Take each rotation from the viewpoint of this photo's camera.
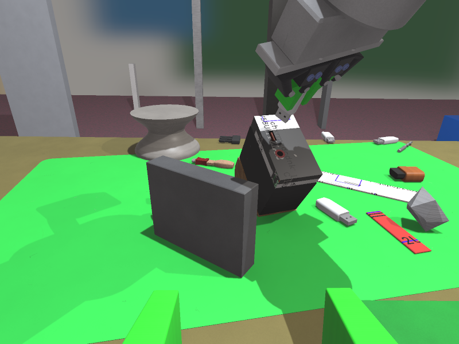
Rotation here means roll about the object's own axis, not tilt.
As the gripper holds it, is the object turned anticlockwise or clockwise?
anticlockwise
